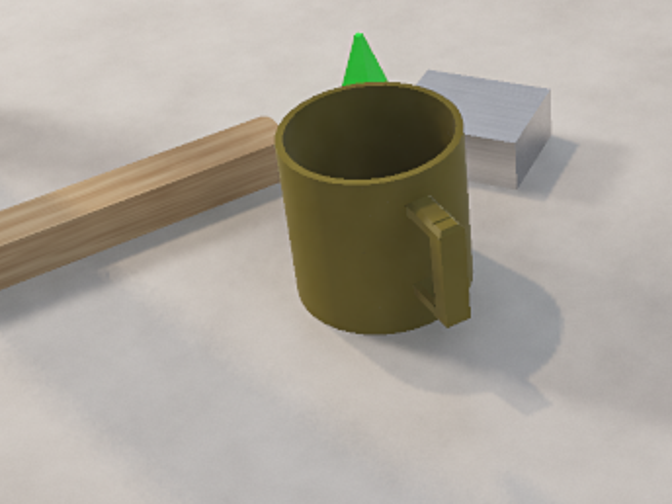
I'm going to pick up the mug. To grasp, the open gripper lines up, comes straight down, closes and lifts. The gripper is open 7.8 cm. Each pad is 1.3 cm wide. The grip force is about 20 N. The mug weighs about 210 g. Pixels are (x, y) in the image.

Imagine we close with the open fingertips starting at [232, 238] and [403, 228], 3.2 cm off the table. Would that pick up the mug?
Yes.
